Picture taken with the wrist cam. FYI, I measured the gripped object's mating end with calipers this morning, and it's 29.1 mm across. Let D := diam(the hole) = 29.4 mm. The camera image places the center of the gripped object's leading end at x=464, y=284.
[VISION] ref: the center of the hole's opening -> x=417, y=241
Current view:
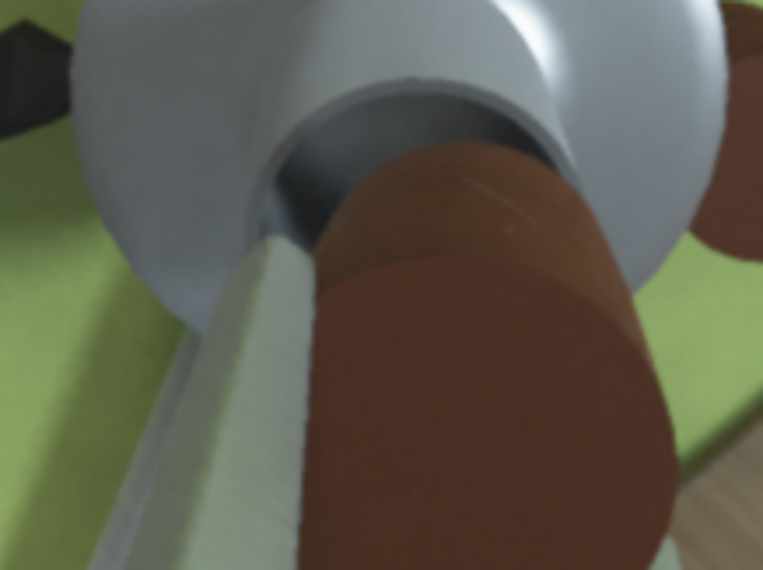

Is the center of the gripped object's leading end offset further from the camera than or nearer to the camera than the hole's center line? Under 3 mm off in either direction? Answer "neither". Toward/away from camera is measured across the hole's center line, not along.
neither
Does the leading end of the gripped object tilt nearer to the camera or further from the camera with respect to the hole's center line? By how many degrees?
further, 5°
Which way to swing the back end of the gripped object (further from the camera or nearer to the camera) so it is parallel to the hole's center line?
further
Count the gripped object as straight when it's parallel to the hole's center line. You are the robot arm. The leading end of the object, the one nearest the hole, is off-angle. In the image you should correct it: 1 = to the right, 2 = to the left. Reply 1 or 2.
2
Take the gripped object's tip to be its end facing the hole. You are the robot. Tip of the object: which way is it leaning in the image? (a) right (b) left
a
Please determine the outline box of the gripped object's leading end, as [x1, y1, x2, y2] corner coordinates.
[316, 142, 613, 423]
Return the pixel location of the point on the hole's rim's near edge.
x=396, y=93
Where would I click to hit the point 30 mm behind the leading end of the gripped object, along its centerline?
x=455, y=450
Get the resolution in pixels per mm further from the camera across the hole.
10.0
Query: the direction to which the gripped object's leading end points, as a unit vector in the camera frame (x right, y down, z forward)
[0.05, -0.17, 0.98]
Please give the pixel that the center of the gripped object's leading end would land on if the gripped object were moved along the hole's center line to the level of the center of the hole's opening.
x=456, y=235
